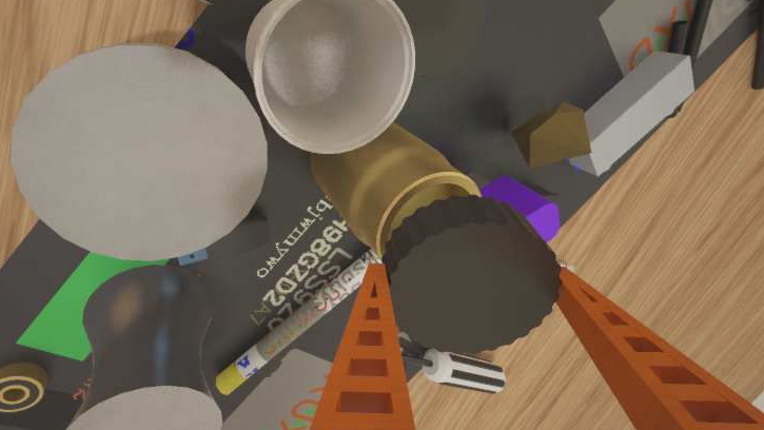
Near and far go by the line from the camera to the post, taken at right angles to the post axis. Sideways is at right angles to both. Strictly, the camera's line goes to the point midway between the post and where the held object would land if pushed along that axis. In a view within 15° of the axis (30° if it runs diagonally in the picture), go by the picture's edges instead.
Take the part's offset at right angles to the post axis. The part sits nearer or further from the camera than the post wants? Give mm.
Further, 1.8 mm.
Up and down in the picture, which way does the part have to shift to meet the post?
Up
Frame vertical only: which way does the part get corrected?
Toward the top
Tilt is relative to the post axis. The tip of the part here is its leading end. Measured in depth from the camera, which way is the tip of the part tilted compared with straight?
Away from the camera
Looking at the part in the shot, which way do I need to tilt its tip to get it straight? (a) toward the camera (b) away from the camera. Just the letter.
a
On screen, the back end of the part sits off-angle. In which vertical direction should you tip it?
Up
